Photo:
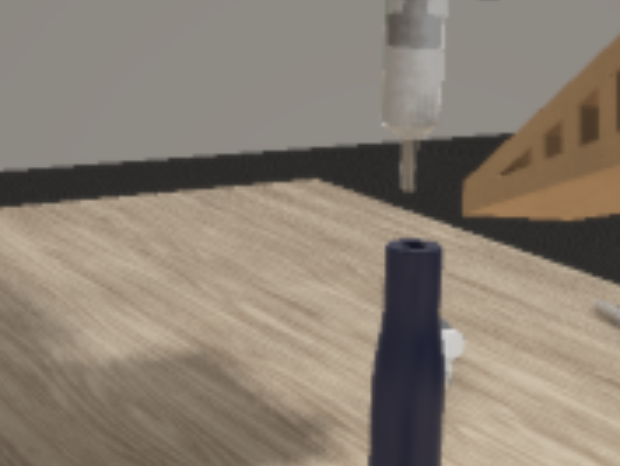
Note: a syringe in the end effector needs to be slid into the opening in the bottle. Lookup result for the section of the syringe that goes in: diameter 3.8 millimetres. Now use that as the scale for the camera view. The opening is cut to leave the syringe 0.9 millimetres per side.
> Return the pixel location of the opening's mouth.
[414, 245]

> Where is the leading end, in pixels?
[407, 189]

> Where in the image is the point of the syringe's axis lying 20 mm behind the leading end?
[411, 93]

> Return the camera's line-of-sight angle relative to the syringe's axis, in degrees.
78

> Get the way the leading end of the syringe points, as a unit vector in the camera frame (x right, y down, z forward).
[-0.05, 0.94, 0.33]

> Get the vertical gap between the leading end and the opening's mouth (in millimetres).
11.0

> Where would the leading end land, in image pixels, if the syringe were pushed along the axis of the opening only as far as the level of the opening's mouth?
[404, 240]

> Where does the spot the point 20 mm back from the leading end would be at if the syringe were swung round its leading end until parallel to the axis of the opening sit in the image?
[411, 93]

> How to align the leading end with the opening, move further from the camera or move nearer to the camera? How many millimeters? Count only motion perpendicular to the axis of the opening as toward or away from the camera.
Unclear from this view: probably between 8.0 mm nearer and 5.0 mm further. I'd look again from closer, or from another side.

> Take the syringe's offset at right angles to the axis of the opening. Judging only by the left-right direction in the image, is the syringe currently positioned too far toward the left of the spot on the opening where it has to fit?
Yes

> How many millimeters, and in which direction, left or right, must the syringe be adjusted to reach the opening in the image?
2.1 mm, right

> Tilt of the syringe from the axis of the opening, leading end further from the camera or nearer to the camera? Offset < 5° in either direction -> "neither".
neither
